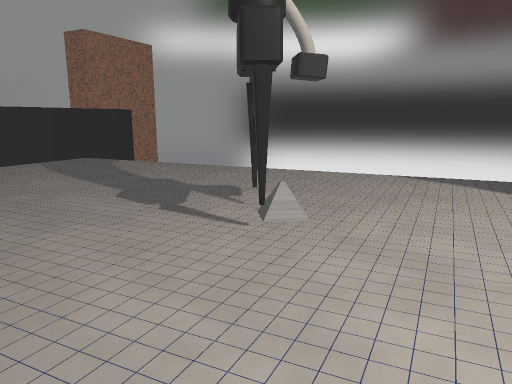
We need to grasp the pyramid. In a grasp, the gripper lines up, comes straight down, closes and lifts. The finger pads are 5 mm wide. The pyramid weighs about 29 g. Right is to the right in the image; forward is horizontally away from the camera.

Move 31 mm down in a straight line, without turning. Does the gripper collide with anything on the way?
Yes
